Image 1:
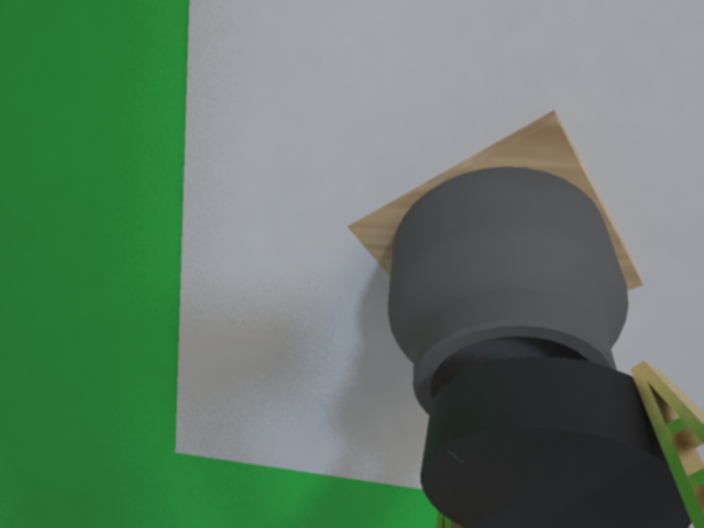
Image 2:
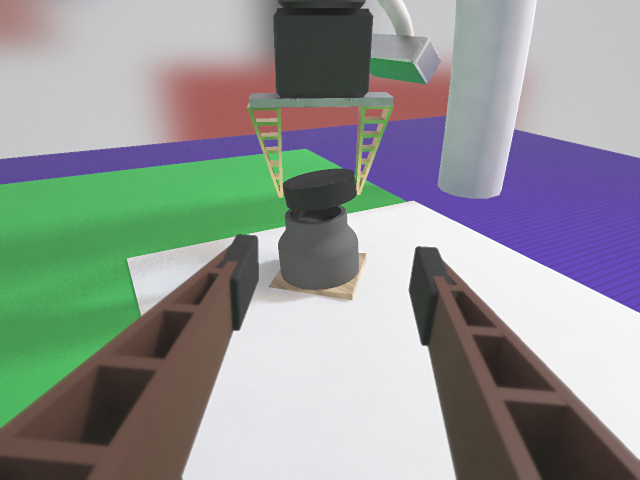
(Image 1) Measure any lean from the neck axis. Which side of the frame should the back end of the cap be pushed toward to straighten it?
Right
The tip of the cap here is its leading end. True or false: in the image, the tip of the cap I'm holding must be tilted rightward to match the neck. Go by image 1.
False
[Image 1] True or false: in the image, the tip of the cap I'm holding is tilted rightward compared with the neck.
True
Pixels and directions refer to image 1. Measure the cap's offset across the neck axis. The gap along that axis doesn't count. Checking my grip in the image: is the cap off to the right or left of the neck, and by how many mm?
Right, 6.5 mm
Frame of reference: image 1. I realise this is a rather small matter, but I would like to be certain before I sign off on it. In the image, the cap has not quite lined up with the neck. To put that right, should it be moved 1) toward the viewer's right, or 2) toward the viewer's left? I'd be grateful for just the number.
2
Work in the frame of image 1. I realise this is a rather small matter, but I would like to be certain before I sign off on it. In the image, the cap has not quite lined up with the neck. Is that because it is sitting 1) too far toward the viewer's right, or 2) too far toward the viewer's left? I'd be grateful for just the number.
1
